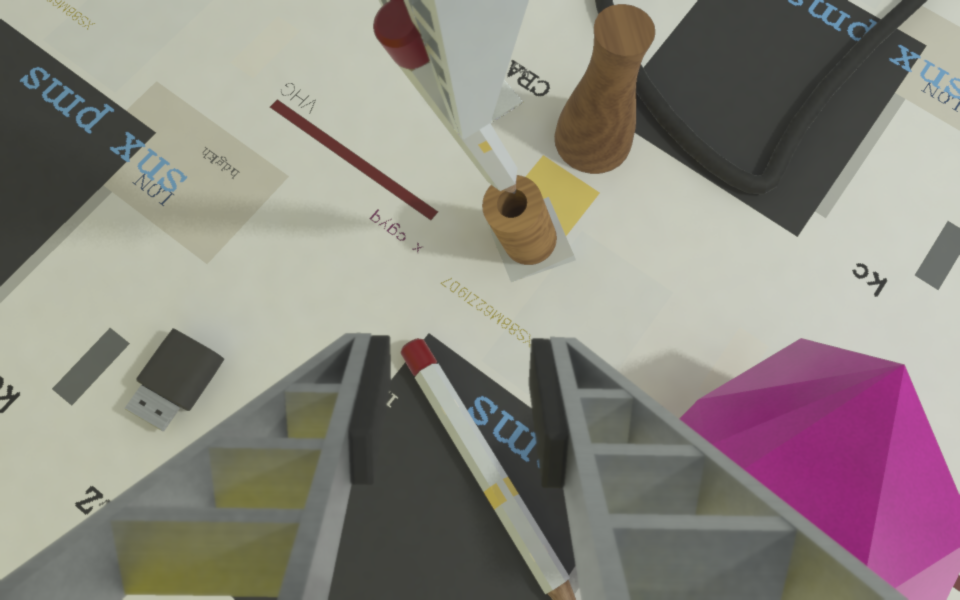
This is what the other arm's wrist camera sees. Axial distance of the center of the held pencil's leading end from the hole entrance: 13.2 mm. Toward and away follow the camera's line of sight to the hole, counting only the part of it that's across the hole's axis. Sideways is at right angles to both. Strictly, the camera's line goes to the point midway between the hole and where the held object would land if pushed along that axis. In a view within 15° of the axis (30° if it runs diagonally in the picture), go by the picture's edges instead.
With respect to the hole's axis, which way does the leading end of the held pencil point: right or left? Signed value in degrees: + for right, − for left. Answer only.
3
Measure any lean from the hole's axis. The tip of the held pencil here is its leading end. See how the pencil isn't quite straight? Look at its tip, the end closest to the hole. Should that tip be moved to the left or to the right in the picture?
Left
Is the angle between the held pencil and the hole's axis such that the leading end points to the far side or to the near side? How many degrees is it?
far side, 5°
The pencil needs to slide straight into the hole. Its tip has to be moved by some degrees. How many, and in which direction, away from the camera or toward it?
5 degrees, toward the camera.
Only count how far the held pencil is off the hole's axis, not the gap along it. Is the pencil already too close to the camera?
Yes
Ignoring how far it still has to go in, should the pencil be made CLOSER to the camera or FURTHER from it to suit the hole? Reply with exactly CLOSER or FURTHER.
FURTHER
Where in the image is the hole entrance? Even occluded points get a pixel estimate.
(512, 203)
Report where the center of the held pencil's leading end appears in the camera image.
(514, 192)
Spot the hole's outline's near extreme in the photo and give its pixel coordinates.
(518, 216)
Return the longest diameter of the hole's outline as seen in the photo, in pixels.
31 px
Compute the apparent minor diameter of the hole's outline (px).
28 px
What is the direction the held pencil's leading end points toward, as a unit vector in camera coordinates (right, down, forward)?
[0.23, 0.15, 0.96]
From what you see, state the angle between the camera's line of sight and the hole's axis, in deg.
23°
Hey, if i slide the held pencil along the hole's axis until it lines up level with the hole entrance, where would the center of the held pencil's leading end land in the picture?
(521, 207)
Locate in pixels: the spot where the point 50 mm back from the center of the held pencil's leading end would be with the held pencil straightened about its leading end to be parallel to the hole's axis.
(476, 112)
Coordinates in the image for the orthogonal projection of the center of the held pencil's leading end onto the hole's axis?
(504, 187)
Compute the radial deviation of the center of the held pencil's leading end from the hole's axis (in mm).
3.4 mm
